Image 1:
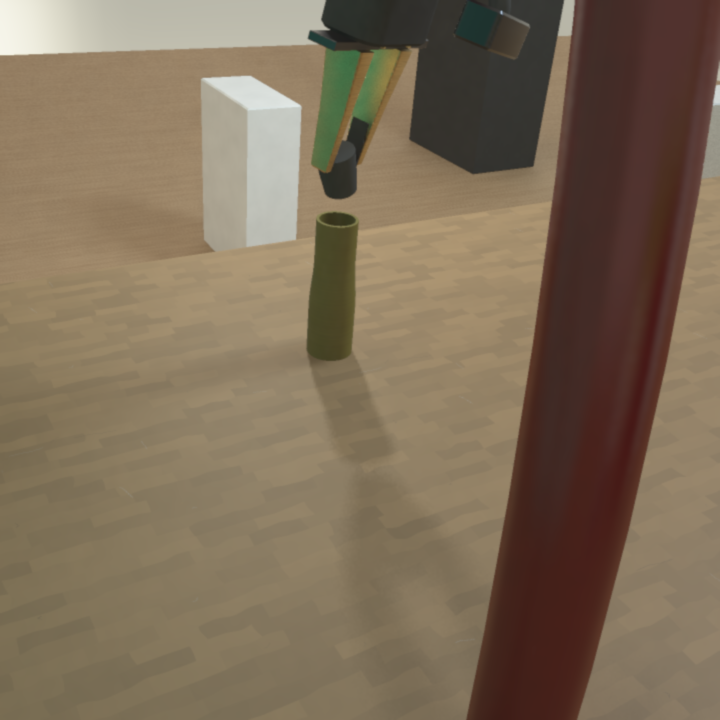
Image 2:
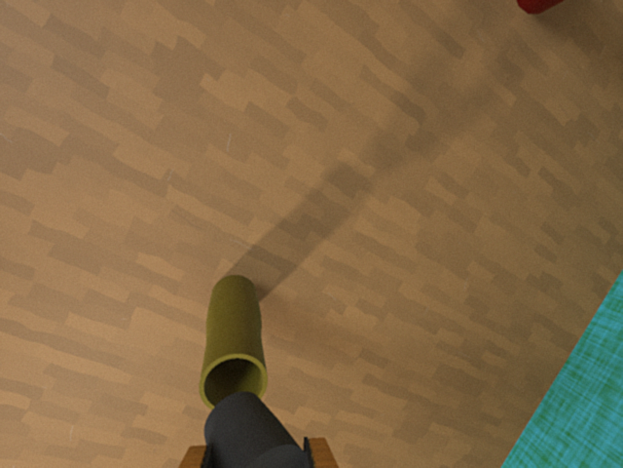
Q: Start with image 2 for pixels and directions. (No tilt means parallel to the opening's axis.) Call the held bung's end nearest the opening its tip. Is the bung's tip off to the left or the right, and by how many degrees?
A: The left, 19°

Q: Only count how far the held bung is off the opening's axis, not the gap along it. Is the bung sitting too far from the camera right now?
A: No

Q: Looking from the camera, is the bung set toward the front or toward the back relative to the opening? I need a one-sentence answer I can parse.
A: It is set toward the front.
